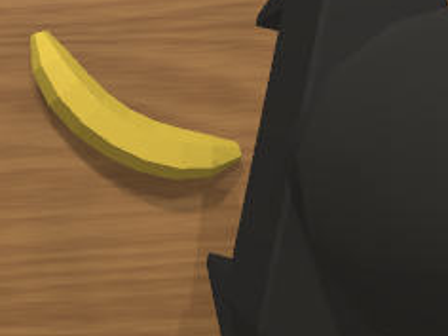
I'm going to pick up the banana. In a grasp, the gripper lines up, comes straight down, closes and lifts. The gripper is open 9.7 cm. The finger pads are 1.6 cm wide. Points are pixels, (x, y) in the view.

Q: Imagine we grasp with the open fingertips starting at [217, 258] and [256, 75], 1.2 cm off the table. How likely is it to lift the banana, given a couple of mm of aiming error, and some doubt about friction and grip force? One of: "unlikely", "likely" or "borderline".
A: unlikely
